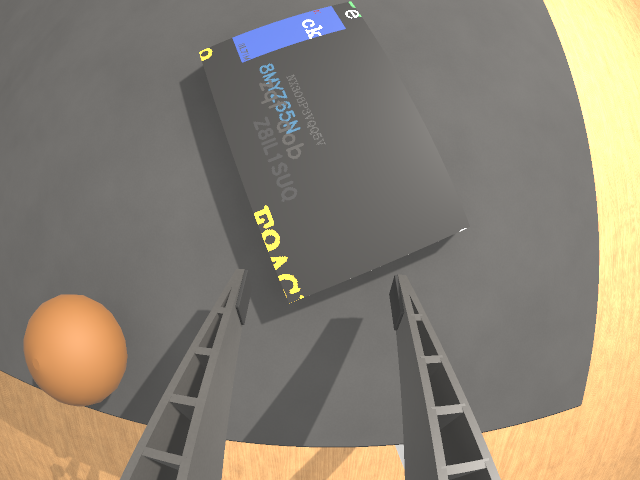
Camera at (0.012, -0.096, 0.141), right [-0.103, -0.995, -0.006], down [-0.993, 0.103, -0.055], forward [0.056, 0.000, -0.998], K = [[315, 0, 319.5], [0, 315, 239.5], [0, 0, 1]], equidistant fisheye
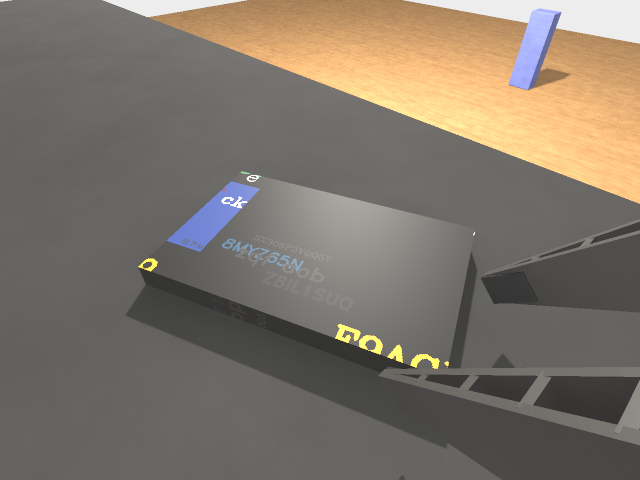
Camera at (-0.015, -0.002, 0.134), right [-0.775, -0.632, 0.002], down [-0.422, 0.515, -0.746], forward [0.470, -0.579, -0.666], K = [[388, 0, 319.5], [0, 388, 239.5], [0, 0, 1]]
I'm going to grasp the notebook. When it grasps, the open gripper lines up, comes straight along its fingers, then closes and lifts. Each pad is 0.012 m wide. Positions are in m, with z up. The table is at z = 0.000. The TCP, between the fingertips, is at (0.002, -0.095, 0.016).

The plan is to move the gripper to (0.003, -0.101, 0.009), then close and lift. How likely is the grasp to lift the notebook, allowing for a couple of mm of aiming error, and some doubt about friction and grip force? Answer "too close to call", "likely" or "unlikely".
unlikely

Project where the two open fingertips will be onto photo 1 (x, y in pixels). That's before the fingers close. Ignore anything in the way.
(267, 273) and (401, 277)

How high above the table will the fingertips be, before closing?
0.009 m

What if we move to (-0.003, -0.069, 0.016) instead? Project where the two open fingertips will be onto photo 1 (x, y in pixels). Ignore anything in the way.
(192, 294) and (328, 302)

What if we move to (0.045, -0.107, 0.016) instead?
(270, 171) and (408, 176)
